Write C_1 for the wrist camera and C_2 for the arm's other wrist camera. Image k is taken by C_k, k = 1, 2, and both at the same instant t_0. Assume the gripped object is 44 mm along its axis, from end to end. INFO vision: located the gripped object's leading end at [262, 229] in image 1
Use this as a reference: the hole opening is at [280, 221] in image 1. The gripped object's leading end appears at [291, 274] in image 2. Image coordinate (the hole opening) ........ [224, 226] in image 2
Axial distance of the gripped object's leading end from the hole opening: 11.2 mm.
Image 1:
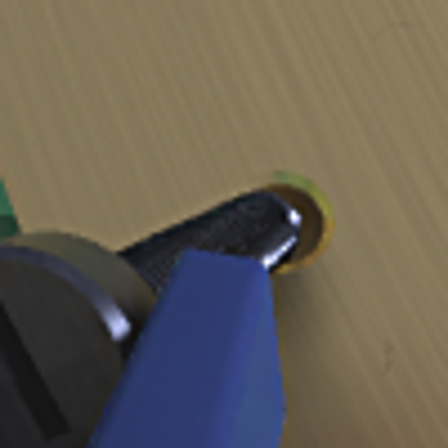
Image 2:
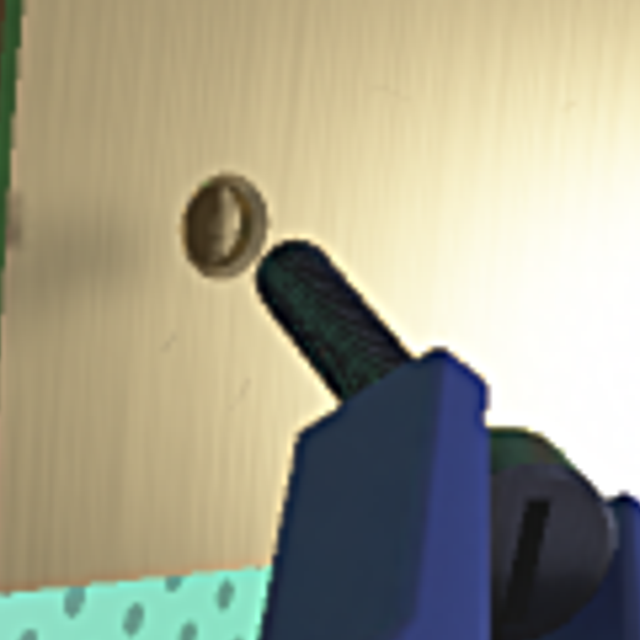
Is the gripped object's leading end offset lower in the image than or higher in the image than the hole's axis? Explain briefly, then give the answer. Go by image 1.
Tip at [262, 229], hole at [280, 221]
Gap along the axis ≈ 11.2 mm
Pushed straight in, it lands at [274, 255]
Its miss has a component of 34.6 px toward the bottom of the picture
Scale that way ≈ 12.05 px/mm
Offset = 34.6 / 12.05 = 2.9 mm
Answer: Lower
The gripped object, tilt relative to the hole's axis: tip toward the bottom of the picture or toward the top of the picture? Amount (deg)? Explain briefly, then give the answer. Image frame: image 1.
Tip at [262, 229]
30 mm back along its center line: [119, 309]
If it were straight, that would be at [216, 127]
The difference has a component of 186.3 px toward the bottom of the picture
At about 17.35 px/mm, that's 186.3 / 17.35 = 10.7 mm
Its rear end leans asin(10.7 / 30) = 21° that way, so its tip points toward the top of the picture
Answer: Up, 21°
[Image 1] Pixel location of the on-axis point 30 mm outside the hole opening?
[245, 129]
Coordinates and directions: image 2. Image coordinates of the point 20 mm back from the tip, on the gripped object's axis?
[380, 384]
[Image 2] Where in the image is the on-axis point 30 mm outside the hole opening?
[481, 273]
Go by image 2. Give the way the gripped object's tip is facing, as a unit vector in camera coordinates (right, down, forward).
[-0.37, -0.41, 0.83]
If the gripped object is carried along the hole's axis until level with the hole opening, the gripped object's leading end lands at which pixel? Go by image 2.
[205, 257]
